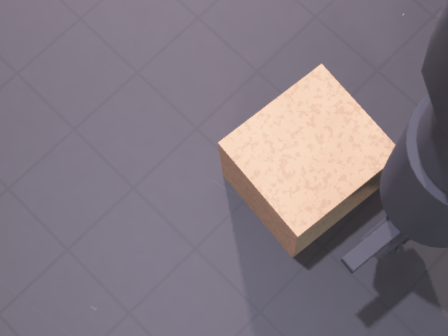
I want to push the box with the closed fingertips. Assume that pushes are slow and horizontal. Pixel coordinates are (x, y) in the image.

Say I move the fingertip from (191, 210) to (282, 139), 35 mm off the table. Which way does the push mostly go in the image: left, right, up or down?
right

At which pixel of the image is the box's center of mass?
(306, 164)

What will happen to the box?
It slides, and turns clockwise by about 35° (seen from above).
